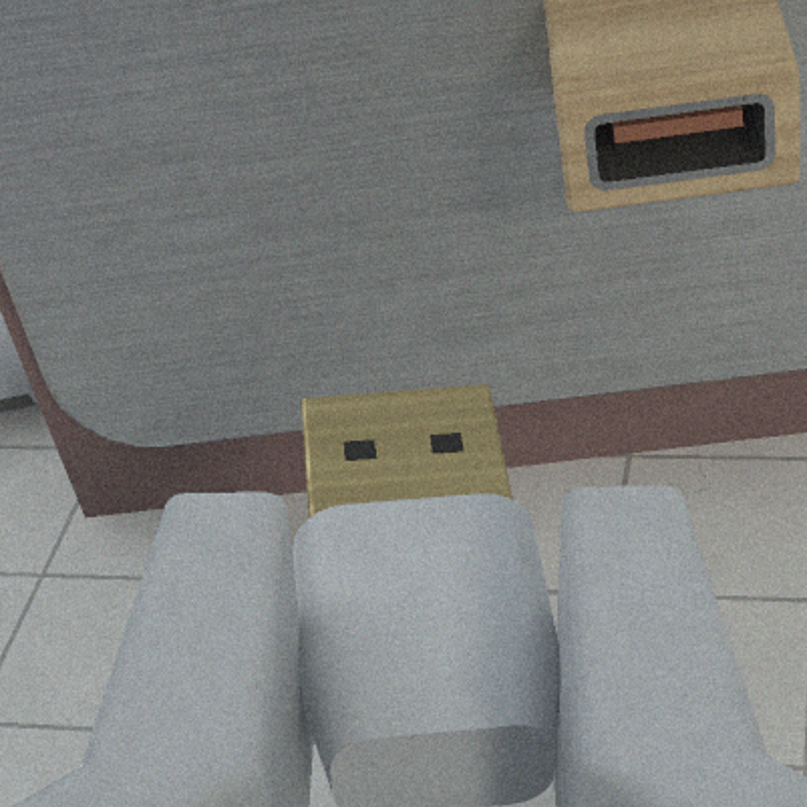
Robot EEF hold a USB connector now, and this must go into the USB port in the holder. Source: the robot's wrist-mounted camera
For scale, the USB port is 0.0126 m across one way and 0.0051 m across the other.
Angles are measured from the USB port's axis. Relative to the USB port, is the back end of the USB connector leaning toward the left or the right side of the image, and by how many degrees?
Toward the right side, 6 degrees
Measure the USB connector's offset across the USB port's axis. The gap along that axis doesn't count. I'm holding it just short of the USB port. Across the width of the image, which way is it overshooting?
To the left.
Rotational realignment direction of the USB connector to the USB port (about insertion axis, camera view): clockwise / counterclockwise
counterclockwise
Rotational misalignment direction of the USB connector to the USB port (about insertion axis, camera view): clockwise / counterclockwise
clockwise
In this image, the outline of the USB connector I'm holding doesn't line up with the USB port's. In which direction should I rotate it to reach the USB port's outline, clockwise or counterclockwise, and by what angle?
Counterclockwise, 8°.
